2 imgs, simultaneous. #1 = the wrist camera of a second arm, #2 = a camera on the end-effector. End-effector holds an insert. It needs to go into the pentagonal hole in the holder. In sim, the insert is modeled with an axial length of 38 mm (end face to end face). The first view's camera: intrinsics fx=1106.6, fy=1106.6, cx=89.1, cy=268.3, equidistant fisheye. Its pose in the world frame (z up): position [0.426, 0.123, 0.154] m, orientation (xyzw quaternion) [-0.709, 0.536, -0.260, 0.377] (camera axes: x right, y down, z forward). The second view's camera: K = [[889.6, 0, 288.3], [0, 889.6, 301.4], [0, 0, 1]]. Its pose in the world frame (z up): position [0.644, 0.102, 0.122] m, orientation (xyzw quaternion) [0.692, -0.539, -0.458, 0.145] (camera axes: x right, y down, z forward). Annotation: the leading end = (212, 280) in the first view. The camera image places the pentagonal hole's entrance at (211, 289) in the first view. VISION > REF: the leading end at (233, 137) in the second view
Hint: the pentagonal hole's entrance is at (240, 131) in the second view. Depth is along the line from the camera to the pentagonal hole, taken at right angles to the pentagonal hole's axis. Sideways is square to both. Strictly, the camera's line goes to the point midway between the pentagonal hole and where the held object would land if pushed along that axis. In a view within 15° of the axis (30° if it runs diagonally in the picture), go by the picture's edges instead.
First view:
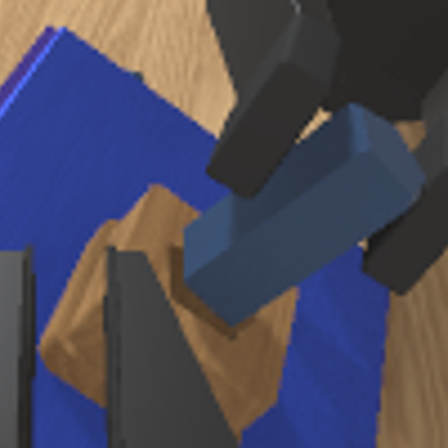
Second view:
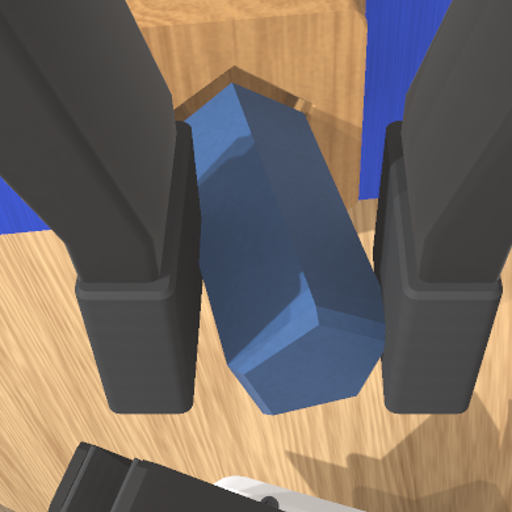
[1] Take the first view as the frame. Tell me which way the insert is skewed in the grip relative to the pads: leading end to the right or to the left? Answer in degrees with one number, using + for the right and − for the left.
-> -15

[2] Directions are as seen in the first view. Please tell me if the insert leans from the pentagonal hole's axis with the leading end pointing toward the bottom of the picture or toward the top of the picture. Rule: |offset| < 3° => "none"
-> up

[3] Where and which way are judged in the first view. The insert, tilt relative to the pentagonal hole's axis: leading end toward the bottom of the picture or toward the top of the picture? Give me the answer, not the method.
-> up

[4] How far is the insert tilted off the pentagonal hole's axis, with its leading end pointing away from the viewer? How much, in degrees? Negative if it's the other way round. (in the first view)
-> -3
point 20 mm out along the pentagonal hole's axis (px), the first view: (288, 211)
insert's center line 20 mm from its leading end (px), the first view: (304, 214)
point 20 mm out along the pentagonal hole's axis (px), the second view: (253, 245)
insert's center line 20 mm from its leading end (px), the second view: (273, 249)
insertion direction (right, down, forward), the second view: [-0.11, -0.78, 0.62]
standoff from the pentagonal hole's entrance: 1.3 mm
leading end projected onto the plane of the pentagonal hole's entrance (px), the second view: (233, 130)
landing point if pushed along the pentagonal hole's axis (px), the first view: (207, 285)
